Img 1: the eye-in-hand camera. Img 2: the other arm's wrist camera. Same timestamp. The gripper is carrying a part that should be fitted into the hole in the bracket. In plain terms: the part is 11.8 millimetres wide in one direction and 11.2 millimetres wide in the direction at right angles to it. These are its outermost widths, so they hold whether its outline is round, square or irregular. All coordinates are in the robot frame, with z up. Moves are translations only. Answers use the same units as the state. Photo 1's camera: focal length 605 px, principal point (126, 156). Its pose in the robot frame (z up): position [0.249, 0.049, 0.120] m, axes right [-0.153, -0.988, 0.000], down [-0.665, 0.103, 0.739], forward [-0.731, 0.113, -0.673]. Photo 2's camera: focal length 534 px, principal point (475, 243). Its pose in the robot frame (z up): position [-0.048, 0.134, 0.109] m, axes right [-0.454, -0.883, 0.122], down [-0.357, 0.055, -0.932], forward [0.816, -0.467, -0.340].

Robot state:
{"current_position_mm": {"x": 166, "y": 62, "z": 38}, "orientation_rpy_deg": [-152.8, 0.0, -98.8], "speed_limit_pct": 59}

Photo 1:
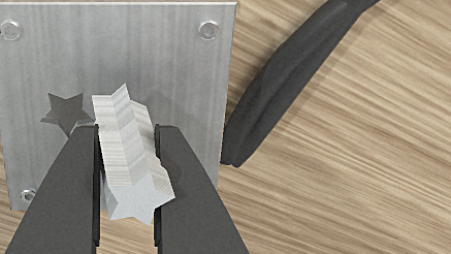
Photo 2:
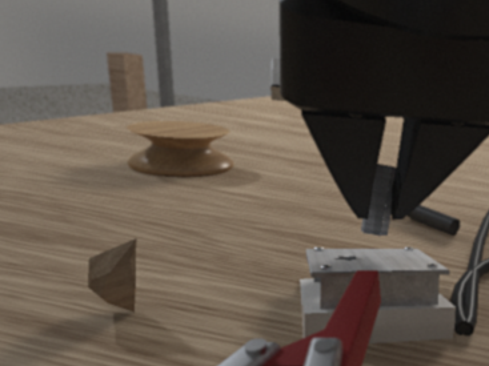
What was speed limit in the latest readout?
59%
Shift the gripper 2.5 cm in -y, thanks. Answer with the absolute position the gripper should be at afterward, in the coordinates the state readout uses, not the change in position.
{"x": 166, "y": 37, "z": 38}
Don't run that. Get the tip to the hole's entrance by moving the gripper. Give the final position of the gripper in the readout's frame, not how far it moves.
{"x": 159, "y": 75, "z": 30}
